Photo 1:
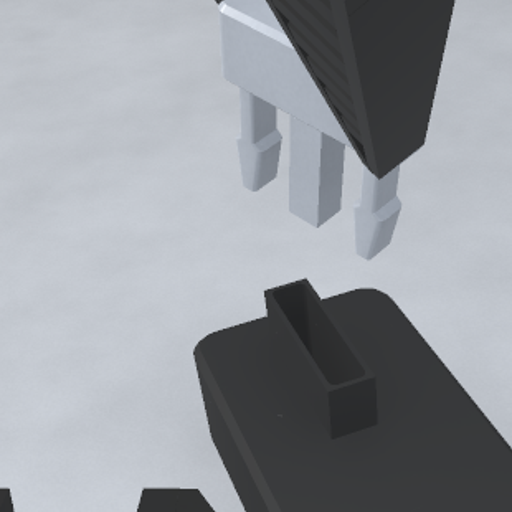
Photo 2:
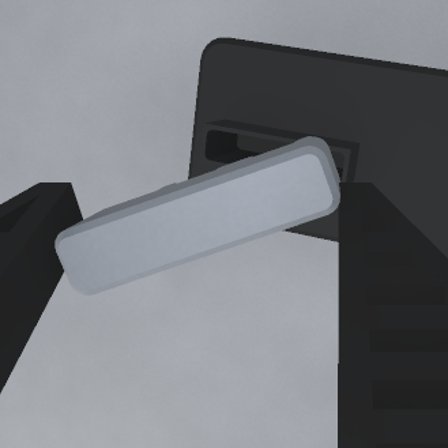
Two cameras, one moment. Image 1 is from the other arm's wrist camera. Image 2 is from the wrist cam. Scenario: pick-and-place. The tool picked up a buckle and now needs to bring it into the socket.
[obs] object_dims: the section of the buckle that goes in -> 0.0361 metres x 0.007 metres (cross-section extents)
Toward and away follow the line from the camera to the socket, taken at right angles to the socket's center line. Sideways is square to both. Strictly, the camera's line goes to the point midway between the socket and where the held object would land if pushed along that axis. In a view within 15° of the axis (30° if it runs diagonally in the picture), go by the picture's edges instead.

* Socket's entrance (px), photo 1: (316, 331)
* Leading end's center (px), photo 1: (314, 212)
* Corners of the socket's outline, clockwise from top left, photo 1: (270, 291), (303, 282), (367, 374), (330, 386)
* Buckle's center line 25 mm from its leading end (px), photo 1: (319, 99)
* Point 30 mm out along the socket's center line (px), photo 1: (304, 211)
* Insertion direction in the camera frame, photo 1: [0.08, 0.71, 0.70]
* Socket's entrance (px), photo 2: (272, 156)
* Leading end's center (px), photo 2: (242, 177)
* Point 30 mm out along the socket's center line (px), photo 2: (227, 176)
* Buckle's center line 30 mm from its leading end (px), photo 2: (207, 212)
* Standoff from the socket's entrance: 31 mm
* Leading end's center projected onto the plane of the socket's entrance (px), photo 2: (287, 156)
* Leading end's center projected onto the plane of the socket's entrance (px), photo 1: (325, 339)
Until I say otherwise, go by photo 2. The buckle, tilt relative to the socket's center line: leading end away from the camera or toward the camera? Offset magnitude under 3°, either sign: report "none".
Away
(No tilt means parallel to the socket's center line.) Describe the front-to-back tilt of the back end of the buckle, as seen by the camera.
Leaning toward the camera
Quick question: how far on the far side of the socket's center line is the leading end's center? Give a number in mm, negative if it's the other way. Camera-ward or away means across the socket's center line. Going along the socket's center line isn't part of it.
-3
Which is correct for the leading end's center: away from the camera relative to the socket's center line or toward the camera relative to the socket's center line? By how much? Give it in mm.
Toward, 3 mm
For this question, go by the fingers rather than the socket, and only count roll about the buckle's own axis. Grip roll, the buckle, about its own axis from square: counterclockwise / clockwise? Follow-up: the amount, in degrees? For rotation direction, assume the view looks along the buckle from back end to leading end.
Counterclockwise, 19°
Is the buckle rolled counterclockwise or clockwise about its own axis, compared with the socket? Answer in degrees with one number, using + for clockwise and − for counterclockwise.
-28
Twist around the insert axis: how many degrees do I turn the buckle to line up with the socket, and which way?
28°, clockwise
